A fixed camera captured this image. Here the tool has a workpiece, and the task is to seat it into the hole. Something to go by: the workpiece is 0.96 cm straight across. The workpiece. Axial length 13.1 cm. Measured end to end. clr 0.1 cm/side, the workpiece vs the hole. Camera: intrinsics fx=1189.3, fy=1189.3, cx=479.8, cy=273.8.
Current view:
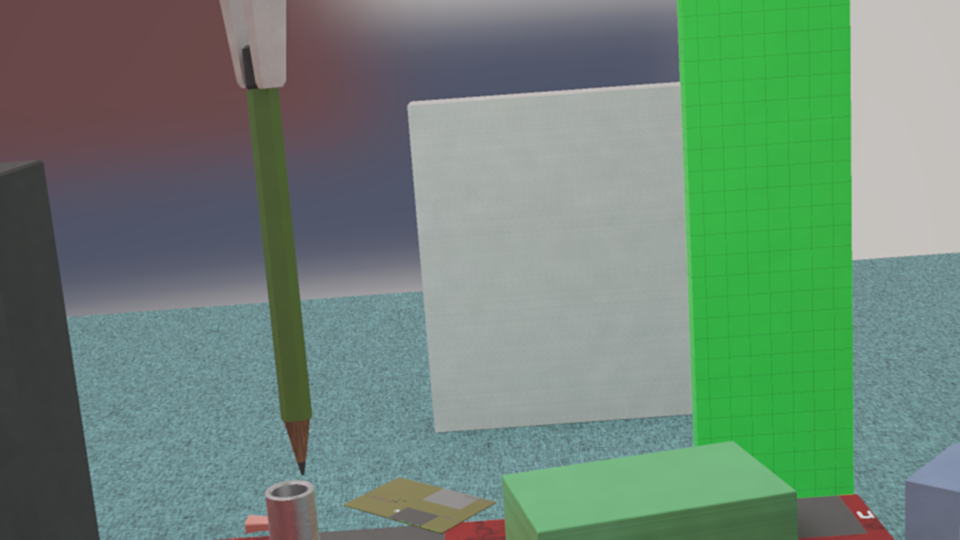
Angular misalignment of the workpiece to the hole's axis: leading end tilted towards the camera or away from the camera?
Towards
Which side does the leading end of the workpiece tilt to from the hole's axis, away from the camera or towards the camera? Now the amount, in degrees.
Towards, 8°
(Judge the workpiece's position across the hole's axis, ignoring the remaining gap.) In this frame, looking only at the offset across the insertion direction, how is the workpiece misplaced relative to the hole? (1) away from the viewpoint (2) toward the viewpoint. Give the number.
2
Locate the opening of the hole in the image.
[289, 489]
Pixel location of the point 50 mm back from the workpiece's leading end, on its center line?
[285, 313]
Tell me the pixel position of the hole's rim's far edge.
[288, 482]
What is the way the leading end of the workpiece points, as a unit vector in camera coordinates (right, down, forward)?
[0.09, 0.99, 0.08]
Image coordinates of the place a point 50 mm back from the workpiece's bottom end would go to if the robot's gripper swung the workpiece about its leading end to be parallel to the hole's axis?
[285, 317]
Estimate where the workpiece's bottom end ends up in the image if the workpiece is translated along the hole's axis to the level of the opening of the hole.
[305, 499]
